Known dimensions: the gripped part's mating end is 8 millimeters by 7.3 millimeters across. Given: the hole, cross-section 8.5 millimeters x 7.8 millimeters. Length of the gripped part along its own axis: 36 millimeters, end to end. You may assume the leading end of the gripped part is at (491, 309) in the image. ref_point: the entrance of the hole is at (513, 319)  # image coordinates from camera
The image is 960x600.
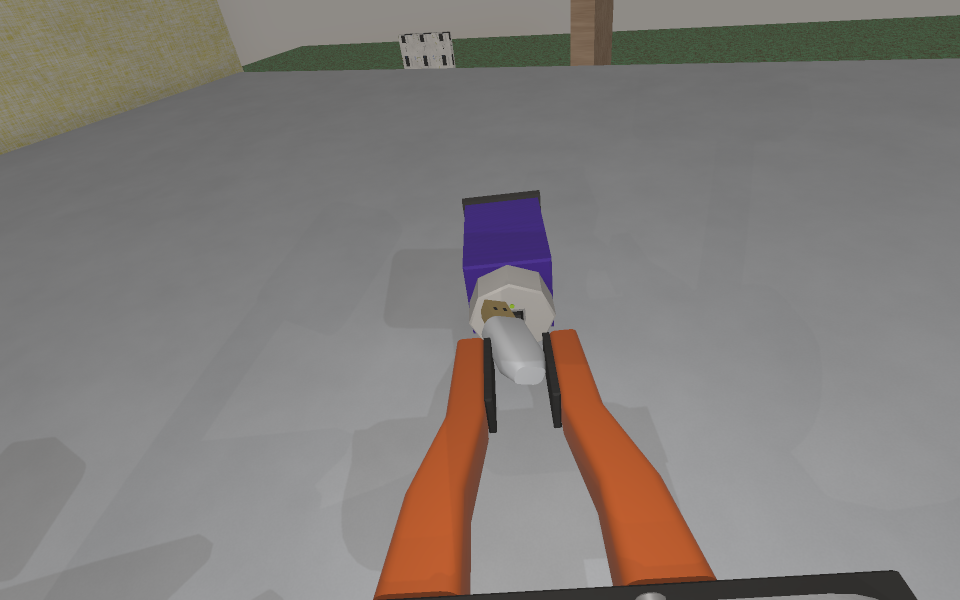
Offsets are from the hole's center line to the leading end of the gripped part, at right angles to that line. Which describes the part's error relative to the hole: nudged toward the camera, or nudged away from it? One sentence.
It's nudged toward the camera.

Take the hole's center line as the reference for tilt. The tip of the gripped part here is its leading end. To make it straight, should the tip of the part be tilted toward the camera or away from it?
The tip should be tilted 4° toward the camera.

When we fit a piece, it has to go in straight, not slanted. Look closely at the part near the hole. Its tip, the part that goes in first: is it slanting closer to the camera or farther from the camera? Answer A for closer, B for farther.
B

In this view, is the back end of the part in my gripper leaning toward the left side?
No

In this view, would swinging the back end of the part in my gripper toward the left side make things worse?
No

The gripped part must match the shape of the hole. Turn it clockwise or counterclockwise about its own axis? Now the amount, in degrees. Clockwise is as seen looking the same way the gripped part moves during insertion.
24° counterclockwise

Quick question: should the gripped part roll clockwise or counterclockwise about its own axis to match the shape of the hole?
Counterclockwise
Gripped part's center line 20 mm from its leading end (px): (511, 343)
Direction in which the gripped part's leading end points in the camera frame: [-0.28, -0.51, 0.81]
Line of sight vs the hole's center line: 40°
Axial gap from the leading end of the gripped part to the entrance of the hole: 22 mm
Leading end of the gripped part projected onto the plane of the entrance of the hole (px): (490, 273)
